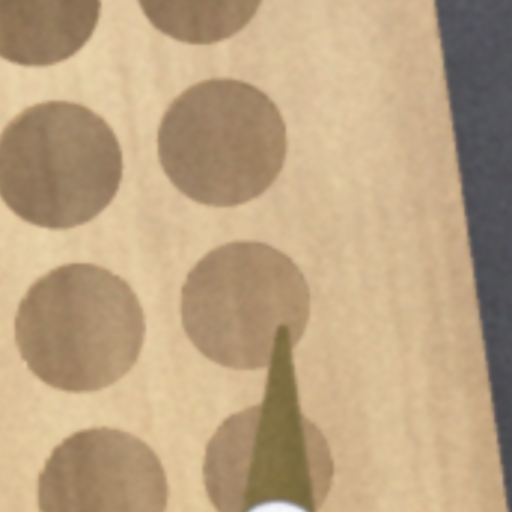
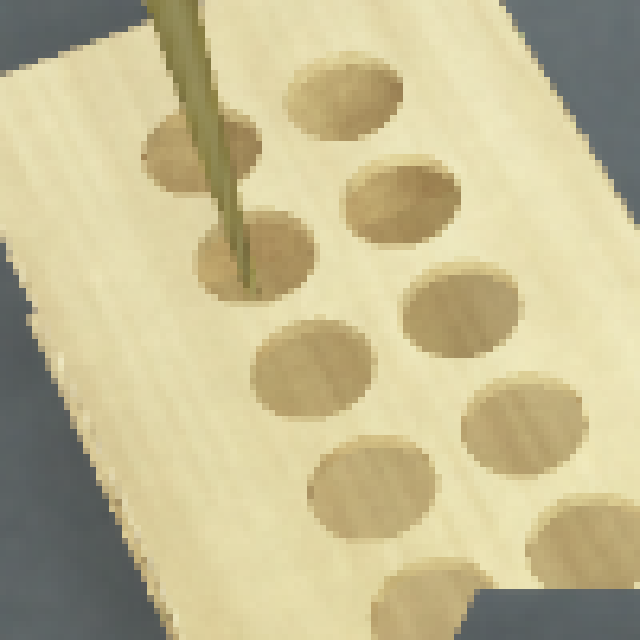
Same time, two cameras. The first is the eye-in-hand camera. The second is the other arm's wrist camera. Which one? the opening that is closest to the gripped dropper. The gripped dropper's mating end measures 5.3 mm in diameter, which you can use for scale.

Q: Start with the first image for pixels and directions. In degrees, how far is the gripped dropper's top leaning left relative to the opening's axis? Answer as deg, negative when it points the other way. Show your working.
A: Tip at (282, 330)
30 mm back along its center line: (278, 493)
If it were straight, that would be at (285, 277)
The difference has a component of 6.3 px left
At about 14.83 px/mm, that's 6.3 / 14.83 = 0.4 mm
Its top leans asin(0.4 / 30) = 1° that way, so its tip points right
Final answer: 1
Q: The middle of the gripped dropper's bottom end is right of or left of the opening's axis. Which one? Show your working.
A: Tip at (282, 330), opening at (244, 305)
Gap along the axis ≈ 8.4 mm
Pushed straight in, it lands at (281, 341)
Its miss has a component of 37.2 px right
Scale that way ≈ 11.58 px/mm
Offset = 37.2 / 11.58 = 3.2 mm
Final answer: Right
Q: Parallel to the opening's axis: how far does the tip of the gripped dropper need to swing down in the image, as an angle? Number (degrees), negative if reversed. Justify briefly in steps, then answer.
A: Tip at (282, 330)
30 mm back along its center line: (278, 493)
If it were straight, that would be at (285, 277)
The difference has a component of 211.6 px down in the image
At about 14.71 px/mm, that's 211.6 / 14.71 = 14.4 mm
Its top leans asin(14.4 / 30) = 29° that way, so its tip points up in the image
Final answer: 29
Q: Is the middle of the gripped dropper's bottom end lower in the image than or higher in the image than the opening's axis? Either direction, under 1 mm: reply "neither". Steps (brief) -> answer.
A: Tip at (282, 330), opening at (244, 305)
Gap along the axis ≈ 8.4 mm
Pushed straight in, it lands at (281, 341)
Its miss has a component of 36.5 px down in the image
Scale that way ≈ 11.48 px/mm
Offset = 36.5 / 11.48 = 3.2 mm
Final answer: Lower
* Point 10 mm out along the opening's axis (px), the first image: (243, 289)
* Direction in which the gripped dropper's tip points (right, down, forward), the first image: [0.01, -0.45, 0.89]
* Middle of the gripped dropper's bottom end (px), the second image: (253, 295)
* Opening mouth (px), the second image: (312, 368)
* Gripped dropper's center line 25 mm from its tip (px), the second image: (179, 29)
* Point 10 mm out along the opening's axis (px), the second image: (294, 301)
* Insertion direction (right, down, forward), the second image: [0.01, 0.58, 0.81]
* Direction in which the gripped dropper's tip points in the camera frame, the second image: [0.15, 0.88, 0.45]
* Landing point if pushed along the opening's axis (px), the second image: (269, 351)
